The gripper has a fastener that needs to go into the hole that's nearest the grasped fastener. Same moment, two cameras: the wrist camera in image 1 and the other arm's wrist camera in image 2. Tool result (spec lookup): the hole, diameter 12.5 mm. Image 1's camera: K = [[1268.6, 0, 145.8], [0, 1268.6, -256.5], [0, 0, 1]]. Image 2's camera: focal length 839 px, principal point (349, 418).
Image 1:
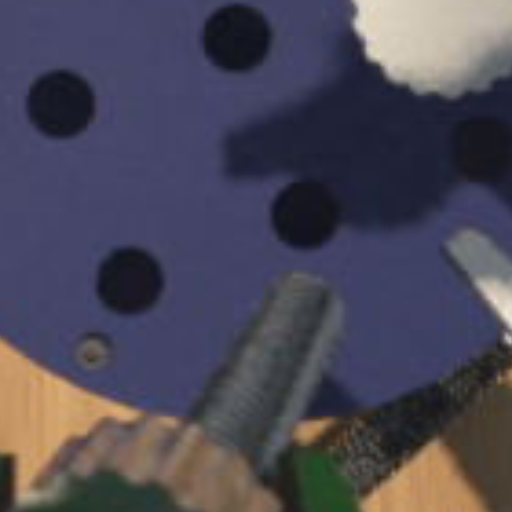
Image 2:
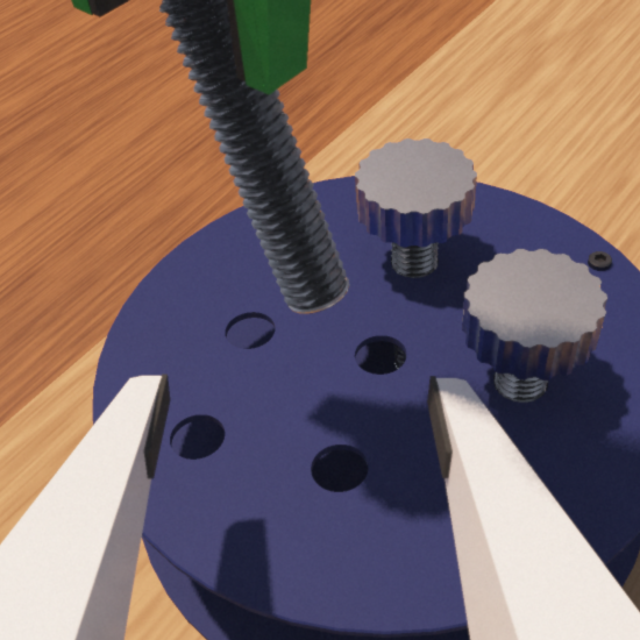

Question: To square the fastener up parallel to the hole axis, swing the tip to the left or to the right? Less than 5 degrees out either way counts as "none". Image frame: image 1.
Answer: Left

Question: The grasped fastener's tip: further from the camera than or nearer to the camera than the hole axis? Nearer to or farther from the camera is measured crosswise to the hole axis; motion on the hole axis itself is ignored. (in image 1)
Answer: Nearer

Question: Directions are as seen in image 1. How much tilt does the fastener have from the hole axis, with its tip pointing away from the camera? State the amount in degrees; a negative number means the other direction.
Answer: +4

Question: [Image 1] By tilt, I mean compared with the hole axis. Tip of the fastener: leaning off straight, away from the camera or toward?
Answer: Away
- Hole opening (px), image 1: (305, 216)
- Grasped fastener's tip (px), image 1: (304, 312)
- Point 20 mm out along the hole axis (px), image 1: (316, 263)
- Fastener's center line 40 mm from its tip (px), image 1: (217, 465)
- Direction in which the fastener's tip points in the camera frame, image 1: [0.36, -0.01, 0.93]
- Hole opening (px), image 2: (339, 467)
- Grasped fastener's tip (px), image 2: (318, 295)
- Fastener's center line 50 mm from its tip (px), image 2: (202, 5)
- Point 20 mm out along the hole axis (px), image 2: (333, 411)
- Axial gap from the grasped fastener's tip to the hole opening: 46.1 mm
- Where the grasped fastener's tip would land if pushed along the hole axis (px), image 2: (335, 445)
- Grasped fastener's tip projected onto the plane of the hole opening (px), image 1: (281, 192)

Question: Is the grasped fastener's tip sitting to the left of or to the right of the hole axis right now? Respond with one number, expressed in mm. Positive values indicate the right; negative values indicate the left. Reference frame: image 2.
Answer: -0.3

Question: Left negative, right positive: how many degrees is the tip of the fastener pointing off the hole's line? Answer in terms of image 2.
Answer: 14°
